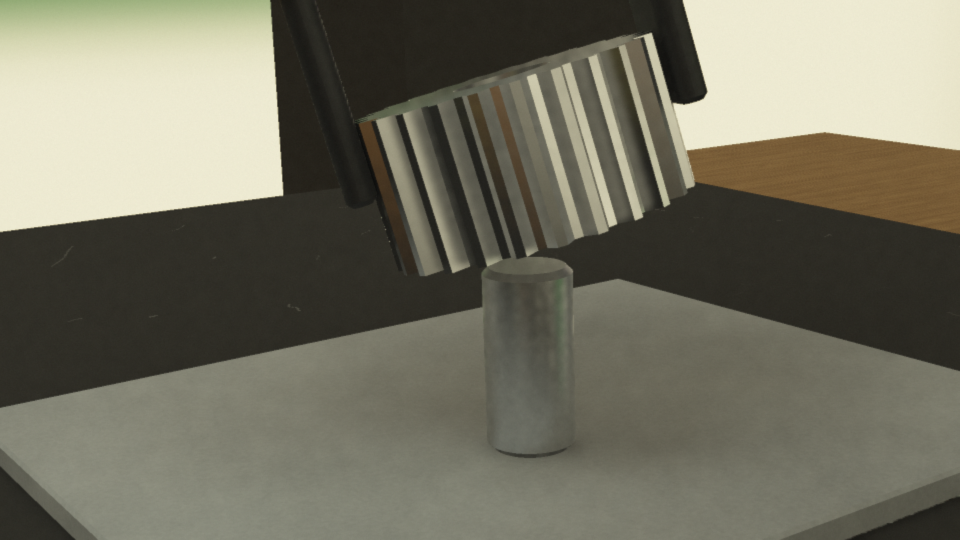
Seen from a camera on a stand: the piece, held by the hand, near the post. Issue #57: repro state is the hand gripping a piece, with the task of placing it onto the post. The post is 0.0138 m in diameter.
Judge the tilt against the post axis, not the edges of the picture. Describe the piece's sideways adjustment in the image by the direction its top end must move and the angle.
Right, 15°
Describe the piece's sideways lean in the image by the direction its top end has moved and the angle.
Left, 15°
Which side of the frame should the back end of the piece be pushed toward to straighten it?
Right
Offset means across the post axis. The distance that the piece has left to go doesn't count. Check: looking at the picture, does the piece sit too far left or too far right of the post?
Too far right
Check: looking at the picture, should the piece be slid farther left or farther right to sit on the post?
Farther left
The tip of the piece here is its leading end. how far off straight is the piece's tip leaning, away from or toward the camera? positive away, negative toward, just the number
-2°
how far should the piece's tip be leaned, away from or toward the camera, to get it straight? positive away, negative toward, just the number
+2°
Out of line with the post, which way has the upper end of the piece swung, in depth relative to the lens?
Away from the lens
